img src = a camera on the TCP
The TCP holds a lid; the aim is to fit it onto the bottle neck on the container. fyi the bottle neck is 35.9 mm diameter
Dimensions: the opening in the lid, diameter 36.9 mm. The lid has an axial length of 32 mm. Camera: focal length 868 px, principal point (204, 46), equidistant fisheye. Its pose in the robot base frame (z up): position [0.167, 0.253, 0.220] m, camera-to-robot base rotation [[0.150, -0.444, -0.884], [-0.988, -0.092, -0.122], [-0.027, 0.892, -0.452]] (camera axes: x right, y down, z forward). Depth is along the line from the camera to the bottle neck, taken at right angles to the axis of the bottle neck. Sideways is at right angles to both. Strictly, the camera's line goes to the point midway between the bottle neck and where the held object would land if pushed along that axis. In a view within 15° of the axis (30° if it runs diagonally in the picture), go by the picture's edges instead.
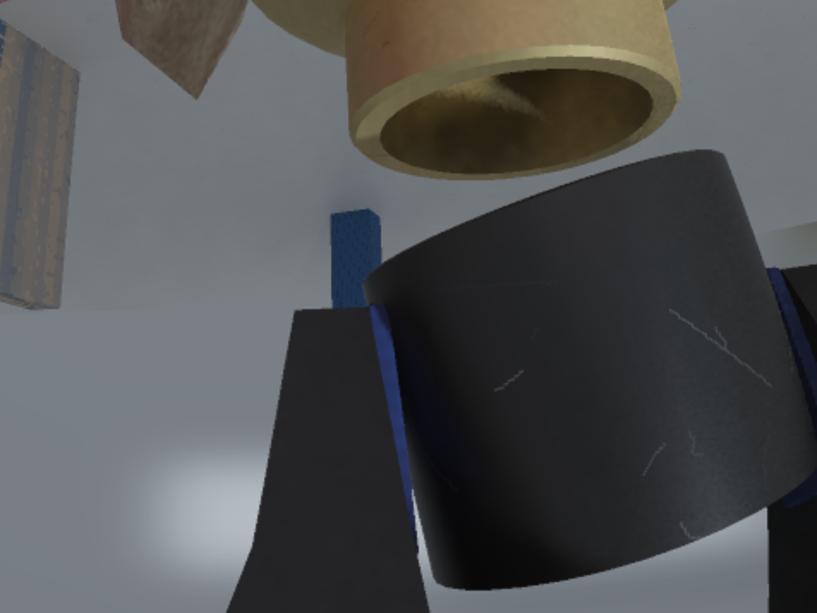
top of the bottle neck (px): (517, 129)
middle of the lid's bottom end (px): (546, 229)
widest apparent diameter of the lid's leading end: 383 px
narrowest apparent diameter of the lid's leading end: 62 px
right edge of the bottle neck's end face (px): (675, 105)
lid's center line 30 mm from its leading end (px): (623, 501)
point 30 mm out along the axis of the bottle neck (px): (540, 419)
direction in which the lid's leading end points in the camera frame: [-0.20, -0.87, 0.45]
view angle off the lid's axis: 81 degrees
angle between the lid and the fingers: 22 degrees
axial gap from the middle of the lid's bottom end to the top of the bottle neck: 10.1 mm
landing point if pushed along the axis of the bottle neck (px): (536, 140)
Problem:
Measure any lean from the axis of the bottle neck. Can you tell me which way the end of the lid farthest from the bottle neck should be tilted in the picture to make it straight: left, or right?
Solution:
Left
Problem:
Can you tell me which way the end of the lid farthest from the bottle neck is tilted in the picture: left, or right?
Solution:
Right
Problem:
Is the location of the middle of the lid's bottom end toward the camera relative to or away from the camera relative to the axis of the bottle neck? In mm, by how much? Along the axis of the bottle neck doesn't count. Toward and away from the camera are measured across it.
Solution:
away, 4.3 mm
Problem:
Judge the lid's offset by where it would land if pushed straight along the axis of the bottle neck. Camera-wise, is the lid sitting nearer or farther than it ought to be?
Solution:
farther
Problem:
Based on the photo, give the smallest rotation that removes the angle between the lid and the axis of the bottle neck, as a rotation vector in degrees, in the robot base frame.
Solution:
[-13, -2, 0]
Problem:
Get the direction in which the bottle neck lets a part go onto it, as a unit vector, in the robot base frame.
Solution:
[0.00, 0.00, -1.00]
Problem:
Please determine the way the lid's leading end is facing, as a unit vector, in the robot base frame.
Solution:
[-0.04, 0.22, -0.97]
